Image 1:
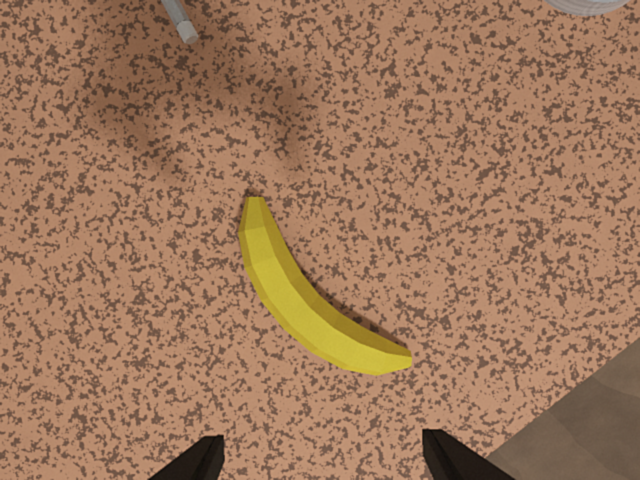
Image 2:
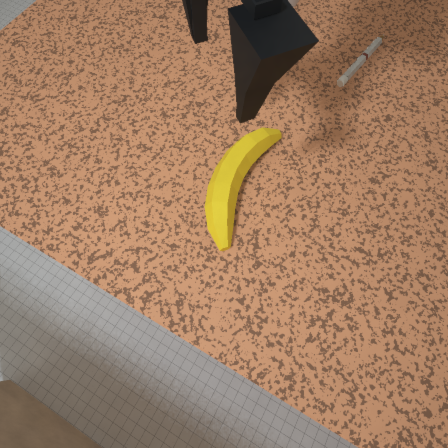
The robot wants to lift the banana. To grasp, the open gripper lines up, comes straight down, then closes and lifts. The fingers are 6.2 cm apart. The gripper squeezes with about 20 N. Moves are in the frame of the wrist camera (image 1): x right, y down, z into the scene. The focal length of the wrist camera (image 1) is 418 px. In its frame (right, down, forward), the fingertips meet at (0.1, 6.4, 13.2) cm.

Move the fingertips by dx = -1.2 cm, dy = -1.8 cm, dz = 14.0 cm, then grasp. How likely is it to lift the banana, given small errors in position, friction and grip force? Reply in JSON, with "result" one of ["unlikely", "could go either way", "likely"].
{"result": "likely"}

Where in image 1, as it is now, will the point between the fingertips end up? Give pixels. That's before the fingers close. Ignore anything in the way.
(303, 310)

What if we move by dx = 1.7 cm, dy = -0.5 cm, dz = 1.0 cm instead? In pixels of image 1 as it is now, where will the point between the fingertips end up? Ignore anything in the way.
(374, 415)

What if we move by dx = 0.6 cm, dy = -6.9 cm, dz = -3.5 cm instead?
(349, 219)
